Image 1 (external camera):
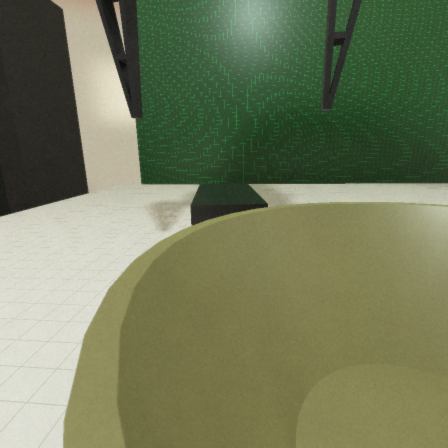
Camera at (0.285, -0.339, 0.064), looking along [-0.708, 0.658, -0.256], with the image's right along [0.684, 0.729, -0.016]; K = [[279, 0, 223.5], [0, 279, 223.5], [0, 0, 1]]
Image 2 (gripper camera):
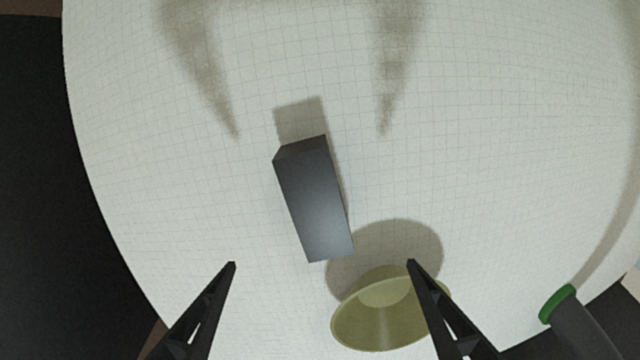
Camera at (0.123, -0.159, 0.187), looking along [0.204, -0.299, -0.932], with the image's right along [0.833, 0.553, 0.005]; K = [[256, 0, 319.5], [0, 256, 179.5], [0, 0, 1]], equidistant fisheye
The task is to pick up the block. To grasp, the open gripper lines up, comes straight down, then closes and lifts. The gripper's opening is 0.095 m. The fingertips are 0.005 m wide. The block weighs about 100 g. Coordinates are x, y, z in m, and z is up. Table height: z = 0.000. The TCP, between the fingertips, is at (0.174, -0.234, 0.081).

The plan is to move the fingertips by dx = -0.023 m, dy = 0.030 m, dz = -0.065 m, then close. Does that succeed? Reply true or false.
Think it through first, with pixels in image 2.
Open fingertips: (251, 163) and (383, 161)
Their height above the table: 0.016 m
Way in: clear.
The fingers overlap it by 0.024 m from their tips.
Width at the pads: 0.036 m
Once gripped, the pads press on it about 10° from head-on.
Weight: about 100 g
Center of mass: (316, 198), 0.027 m horizontally from the middle of where it's gripped
The pads can hold that.
Answer: true

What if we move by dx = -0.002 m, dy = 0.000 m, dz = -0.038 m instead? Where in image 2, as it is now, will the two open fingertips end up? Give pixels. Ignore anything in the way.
(248, 228) and (388, 226)

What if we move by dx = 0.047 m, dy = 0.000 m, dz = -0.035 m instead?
(309, 263) and (435, 256)

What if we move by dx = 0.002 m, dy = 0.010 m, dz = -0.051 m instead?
(263, 211) and (396, 208)

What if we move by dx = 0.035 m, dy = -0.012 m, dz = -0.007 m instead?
(280, 294) and (426, 286)

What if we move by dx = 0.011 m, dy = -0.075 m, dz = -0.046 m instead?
(229, 288) and (339, 291)

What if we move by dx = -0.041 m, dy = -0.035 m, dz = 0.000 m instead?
(160, 264) and (309, 274)

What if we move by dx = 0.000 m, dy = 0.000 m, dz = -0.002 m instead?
(236, 262) and (405, 260)
